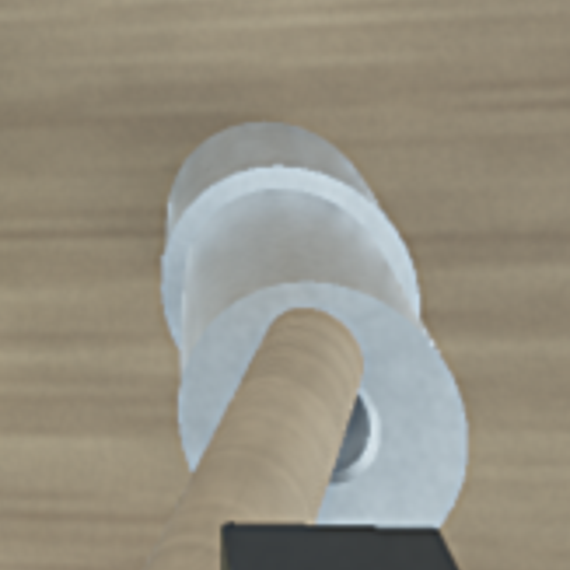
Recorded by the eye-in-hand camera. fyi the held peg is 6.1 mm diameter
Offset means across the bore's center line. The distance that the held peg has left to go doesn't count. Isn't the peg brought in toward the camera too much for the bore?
Yes
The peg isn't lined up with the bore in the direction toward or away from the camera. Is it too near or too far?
Too near
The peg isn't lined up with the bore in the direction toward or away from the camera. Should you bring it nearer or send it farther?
Farther
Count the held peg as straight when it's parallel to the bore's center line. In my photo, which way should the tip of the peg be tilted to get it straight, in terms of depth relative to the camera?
Away from the camera
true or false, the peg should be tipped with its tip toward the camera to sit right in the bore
false
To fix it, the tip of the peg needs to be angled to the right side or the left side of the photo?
It needs to be angled to the left side.
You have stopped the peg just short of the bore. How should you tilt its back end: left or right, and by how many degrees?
Right, 15°
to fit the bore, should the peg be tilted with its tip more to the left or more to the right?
left
